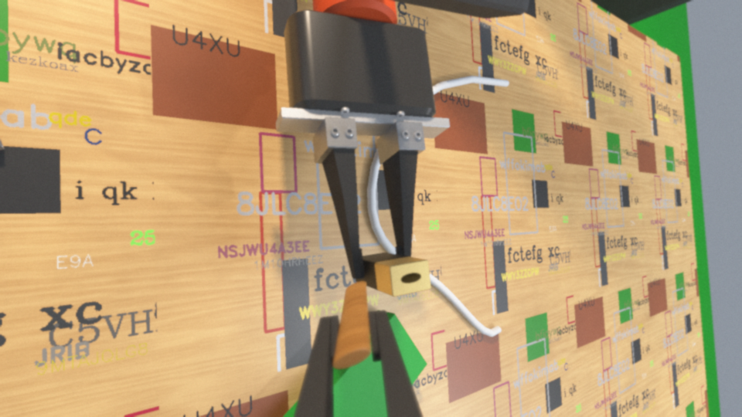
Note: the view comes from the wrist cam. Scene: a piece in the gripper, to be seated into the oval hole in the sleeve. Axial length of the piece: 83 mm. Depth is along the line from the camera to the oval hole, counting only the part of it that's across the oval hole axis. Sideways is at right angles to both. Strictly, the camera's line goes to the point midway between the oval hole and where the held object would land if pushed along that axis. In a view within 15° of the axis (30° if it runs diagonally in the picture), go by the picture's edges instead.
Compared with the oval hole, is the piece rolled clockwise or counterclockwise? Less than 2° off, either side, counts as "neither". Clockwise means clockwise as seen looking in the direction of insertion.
Counterclockwise
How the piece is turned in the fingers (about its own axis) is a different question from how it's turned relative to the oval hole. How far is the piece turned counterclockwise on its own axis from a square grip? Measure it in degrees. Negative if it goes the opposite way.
17
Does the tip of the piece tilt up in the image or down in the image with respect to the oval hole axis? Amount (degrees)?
10° up
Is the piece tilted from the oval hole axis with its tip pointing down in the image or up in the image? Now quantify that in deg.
10° up
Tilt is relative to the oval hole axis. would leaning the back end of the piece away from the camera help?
yes
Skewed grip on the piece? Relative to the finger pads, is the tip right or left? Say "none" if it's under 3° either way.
none
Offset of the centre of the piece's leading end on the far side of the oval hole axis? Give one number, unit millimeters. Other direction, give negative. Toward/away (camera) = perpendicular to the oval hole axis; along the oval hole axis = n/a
-26.5
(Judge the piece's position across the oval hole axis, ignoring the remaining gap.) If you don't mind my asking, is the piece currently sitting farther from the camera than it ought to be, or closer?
closer
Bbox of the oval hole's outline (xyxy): [400, 272, 421, 283]
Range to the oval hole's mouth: 19.8 cm
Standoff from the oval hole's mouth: 1.8 mm
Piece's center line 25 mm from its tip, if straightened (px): (378, 296)
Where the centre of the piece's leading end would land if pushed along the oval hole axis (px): (354, 286)
